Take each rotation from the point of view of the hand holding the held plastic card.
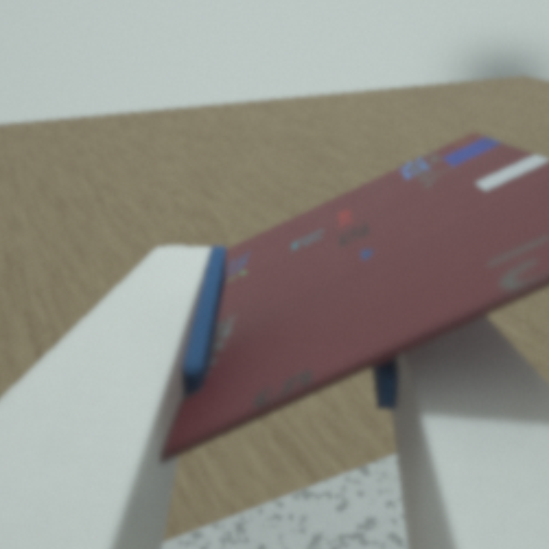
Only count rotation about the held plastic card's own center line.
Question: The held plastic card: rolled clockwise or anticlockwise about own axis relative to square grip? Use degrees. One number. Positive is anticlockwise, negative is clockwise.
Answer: 27.5

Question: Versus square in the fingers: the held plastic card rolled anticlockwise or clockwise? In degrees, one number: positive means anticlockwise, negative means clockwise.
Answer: 27.5

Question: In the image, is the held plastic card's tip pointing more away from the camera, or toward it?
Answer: away
